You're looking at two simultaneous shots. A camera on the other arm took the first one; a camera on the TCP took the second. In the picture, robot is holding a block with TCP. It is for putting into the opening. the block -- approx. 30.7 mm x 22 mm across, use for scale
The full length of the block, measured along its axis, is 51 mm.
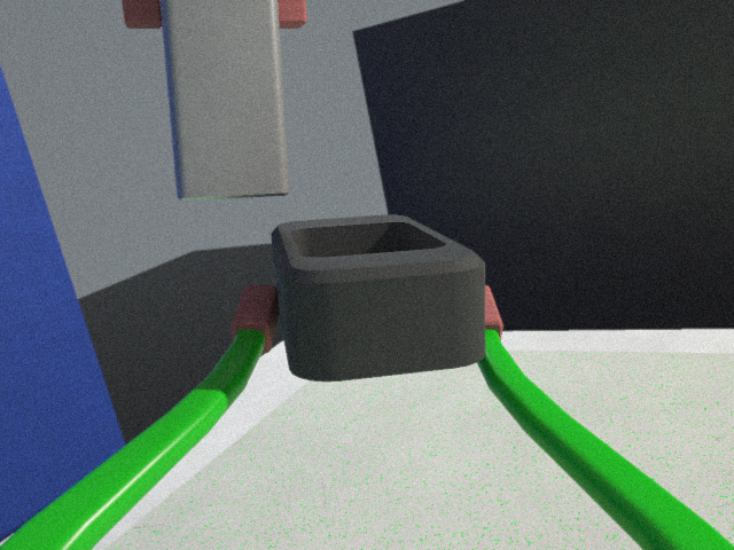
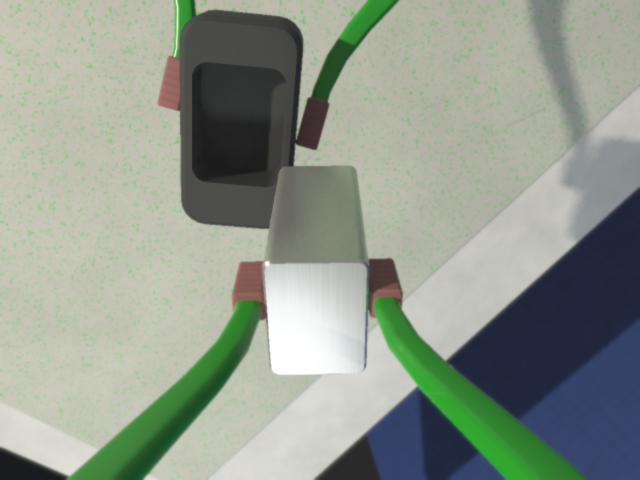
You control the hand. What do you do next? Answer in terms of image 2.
Tilt the block's rear end 4 degrees toward the camera, pivoting on its tip. Roll it 7 degrees clockwise, as seen from its rear end. Move the block 26.9 mm left and 19.4 mm toward the camera. Then push it straight in.
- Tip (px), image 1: [229, 196]
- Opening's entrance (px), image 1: [361, 237]
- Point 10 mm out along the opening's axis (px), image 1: [359, 186]
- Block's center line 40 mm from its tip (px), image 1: [214, 4]
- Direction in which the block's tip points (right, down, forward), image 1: [0.04, 0.99, 0.15]
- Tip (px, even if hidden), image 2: [318, 214]
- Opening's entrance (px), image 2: [237, 127]
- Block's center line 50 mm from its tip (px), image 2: [316, 319]
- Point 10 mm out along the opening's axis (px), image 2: [233, 137]
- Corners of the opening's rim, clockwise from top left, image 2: [191, 60], [287, 70], [279, 188], [191, 181]
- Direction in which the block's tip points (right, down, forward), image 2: [0.01, -0.49, 0.87]
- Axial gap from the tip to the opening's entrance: 7.6 mm
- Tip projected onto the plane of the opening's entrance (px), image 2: [318, 204]
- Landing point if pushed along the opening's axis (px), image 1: [232, 230]
